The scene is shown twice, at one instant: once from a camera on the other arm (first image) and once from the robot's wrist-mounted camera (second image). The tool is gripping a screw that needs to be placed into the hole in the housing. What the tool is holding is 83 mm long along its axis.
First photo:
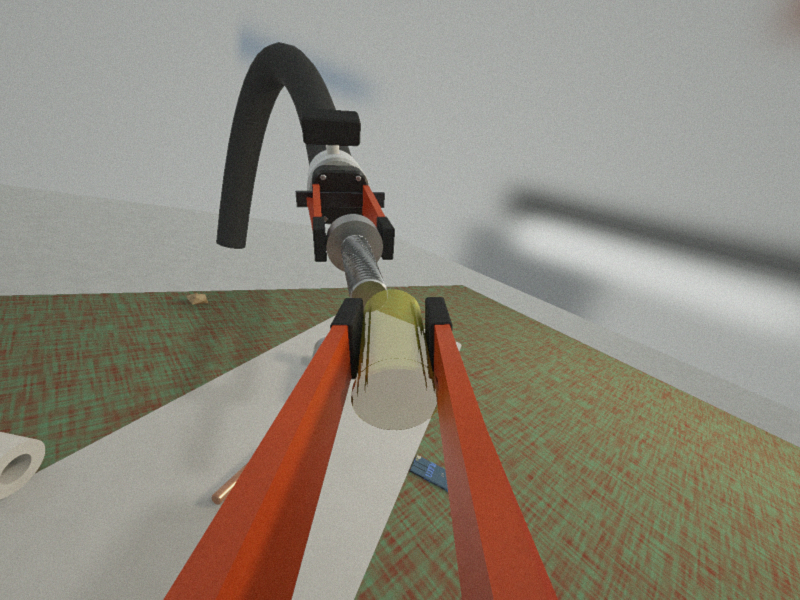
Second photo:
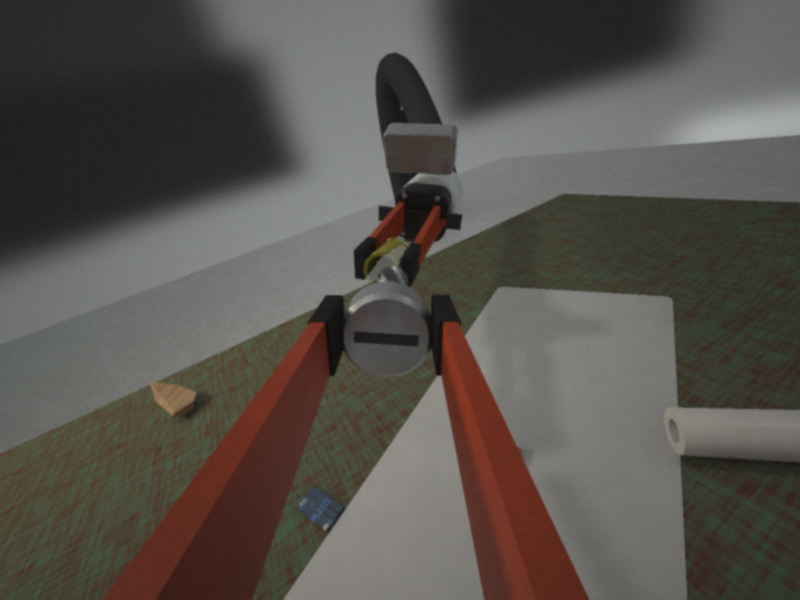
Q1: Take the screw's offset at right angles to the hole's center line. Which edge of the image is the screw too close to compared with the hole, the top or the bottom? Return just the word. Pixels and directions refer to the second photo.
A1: bottom
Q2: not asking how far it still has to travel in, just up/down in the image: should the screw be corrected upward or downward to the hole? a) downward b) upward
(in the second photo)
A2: b
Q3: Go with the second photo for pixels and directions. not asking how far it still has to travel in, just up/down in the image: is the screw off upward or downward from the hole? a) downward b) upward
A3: a
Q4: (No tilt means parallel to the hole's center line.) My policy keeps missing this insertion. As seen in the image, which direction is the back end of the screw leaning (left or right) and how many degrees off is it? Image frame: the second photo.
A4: Right, 10.1 degrees
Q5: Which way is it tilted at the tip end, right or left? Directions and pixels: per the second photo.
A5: left
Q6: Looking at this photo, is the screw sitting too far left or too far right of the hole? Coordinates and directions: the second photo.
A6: It's sitting too far right.
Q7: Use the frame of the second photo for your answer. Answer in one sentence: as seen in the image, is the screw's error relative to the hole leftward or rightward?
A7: Its error is rightward.
